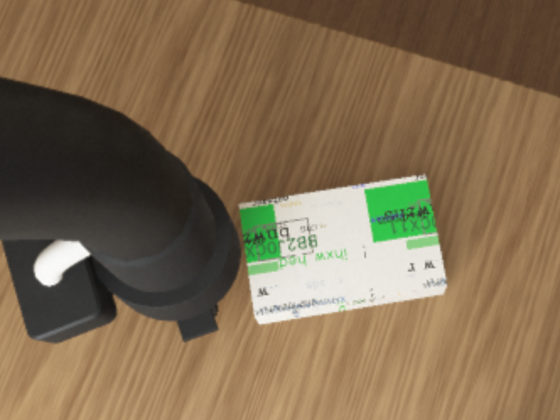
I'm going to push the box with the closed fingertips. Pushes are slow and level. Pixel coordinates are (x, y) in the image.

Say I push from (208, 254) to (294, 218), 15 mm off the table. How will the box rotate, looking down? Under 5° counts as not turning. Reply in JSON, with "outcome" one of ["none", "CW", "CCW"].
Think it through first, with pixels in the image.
In the image, it goes mostly right.
The center of mass is at (342, 249).
The push's line passes above the center of mass.
Pushing right, above the center of mass, turns it clockwise.
Answer: {"outcome": "CW"}
